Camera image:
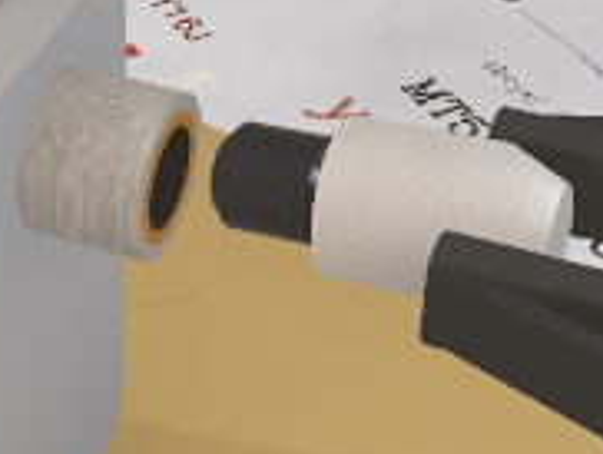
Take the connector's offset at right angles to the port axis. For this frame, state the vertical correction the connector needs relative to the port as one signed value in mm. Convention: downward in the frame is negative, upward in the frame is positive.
-2.4 mm
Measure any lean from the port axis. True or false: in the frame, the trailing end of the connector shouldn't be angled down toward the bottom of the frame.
False
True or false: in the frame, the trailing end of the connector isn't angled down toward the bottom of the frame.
True
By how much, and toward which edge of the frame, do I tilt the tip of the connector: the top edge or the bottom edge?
2.8° toward the top edge
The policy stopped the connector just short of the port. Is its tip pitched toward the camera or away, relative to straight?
Its tip is pitched away from the camera.
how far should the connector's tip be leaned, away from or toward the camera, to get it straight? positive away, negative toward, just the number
-4.4°
